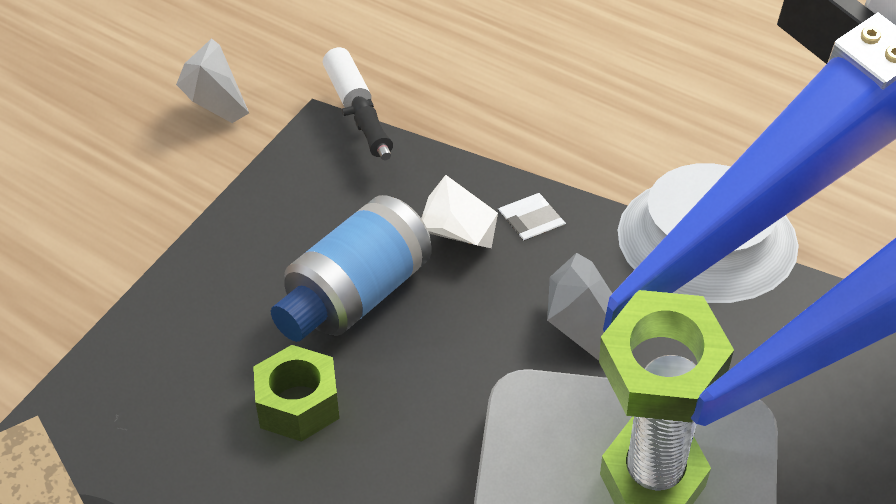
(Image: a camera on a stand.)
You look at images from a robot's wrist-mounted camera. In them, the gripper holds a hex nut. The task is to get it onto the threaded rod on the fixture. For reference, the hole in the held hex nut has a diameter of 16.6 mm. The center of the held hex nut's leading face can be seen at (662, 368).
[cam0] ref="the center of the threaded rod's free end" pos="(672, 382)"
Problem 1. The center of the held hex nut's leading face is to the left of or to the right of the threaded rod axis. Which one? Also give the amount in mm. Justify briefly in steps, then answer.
Leading end at (662, 368), threaded rod at (672, 382)
Gap along the axis ≈ 13.9 mm
Pushed straight on, it lands at (657, 394)
Its miss has a component of 12.5 px left
Scale that way ≈ 4.2 px/mm
Offset = 12.5 / 4.2 = 3.0 mm
Final answer: 3.0 mm left
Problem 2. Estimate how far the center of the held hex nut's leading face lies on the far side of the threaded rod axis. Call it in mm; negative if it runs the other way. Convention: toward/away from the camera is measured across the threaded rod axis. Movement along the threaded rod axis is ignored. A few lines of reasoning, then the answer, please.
Leading end at (662, 368), threaded rod at (672, 382)
Gap along the axis ≈ 13.9 mm
Pushed straight on, it lands at (657, 394)
Its miss has a component of 15.6 px to the near side
Scale that way ≈ 3.71 px/mm
Offset = 15.6 / 3.71 = 4.2 mm
Final answer: -4.2
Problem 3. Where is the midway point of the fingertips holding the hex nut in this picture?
(651, 364)
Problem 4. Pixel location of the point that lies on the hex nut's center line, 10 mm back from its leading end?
(665, 350)
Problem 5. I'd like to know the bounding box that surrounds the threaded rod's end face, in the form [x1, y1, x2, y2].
[643, 355, 703, 409]
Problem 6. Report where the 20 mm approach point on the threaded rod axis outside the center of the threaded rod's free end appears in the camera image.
(681, 343)
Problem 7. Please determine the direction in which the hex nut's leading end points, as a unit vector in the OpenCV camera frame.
[0.06, 0.50, 0.86]
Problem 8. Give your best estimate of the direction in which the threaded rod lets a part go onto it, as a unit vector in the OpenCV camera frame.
[0.05, 0.53, 0.85]
